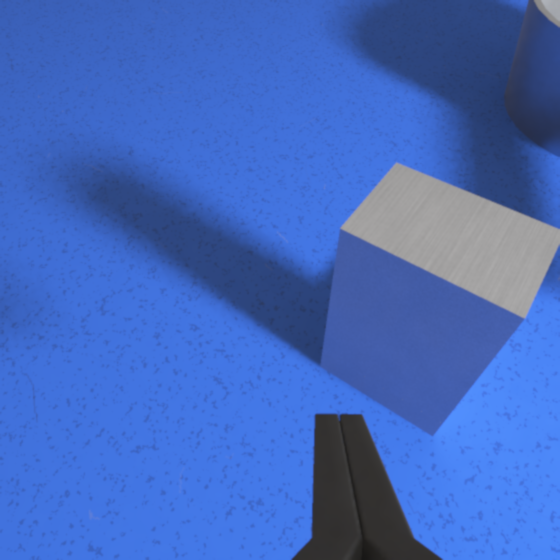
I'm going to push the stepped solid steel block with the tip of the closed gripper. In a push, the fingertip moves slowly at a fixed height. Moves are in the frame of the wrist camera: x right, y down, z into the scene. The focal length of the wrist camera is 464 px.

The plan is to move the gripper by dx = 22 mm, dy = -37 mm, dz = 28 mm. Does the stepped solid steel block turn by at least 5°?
Yes

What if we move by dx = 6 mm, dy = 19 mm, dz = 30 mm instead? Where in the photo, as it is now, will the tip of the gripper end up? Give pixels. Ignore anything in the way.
(348, 475)

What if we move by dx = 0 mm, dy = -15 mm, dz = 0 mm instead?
(337, 362)
